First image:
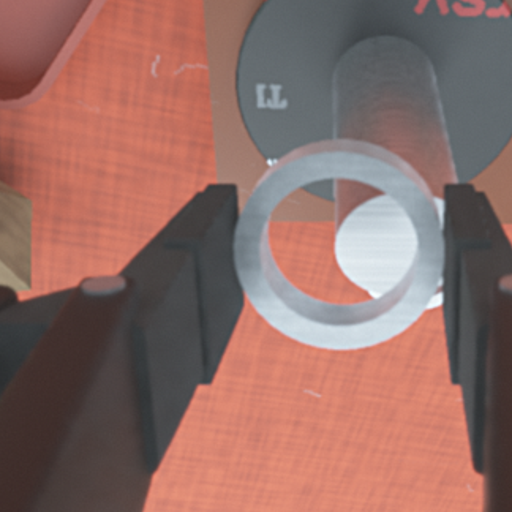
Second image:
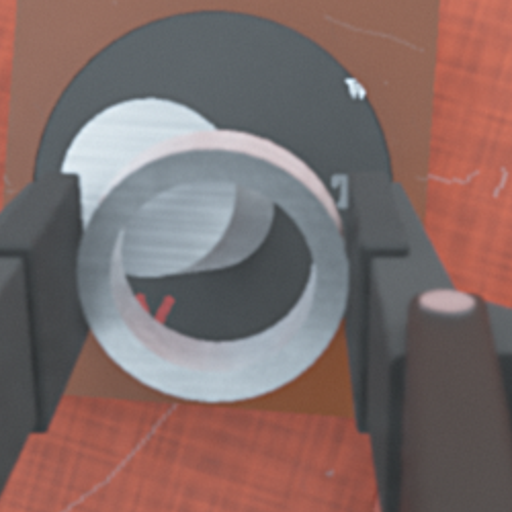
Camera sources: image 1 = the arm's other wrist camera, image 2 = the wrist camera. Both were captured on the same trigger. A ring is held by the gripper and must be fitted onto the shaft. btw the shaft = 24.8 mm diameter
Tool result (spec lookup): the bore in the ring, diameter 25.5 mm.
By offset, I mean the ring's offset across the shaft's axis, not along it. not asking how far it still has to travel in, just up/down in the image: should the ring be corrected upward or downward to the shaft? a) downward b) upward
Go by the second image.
b

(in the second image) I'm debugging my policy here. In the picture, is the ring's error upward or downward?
Downward

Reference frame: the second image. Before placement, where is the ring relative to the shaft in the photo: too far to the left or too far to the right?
It's too far to the right.

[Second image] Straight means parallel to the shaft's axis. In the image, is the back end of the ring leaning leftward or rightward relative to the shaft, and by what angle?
Rightward, 3.8°

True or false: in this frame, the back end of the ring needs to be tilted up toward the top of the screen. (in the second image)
True
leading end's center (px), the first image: (342, 235)
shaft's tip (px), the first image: (402, 246)
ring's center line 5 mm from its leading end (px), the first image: (340, 245)
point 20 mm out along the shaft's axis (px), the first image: (411, 322)
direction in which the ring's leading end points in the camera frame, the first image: [0.00, -0.33, 0.94]
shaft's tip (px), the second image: (147, 188)
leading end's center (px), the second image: (217, 254)
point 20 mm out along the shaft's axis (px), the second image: (115, 179)
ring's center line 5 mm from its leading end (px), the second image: (215, 268)
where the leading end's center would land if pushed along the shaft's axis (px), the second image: (224, 254)
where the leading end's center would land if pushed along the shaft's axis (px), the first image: (342, 209)

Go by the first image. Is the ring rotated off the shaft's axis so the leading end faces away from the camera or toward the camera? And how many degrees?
away, 19.8 degrees

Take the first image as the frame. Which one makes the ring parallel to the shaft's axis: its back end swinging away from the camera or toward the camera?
away

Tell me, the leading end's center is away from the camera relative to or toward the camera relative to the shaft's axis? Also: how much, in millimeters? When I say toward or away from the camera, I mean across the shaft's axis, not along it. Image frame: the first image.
toward, 9.7 mm

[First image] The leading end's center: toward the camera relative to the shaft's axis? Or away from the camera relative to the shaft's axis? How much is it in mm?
toward, 9.7 mm
